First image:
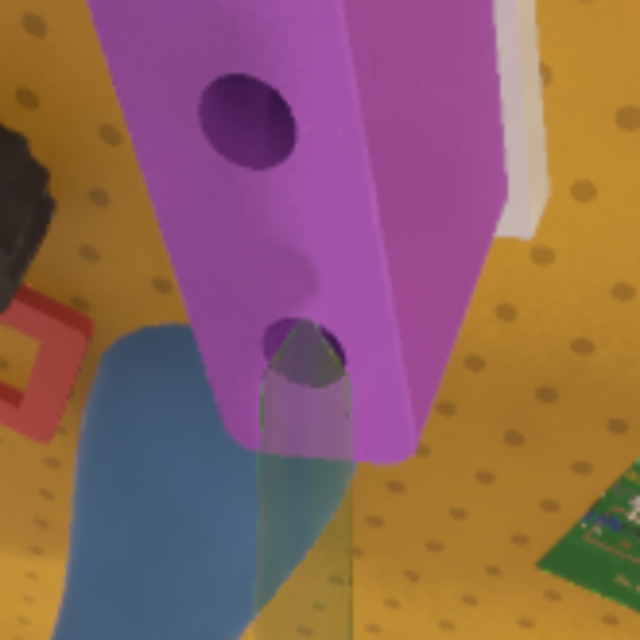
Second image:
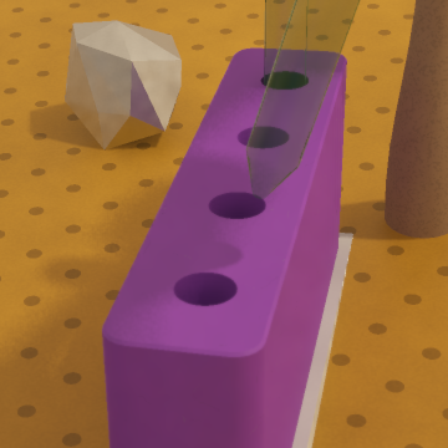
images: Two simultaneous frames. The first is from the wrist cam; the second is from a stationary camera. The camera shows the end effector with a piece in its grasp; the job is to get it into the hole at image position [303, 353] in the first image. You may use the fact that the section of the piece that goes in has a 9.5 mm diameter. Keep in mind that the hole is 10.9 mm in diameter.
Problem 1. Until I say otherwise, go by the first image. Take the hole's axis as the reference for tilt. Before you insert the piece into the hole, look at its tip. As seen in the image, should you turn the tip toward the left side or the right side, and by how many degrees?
The right side, 17 degrees

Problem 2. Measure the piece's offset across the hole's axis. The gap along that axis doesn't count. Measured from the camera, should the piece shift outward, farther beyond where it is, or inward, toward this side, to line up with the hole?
Outward
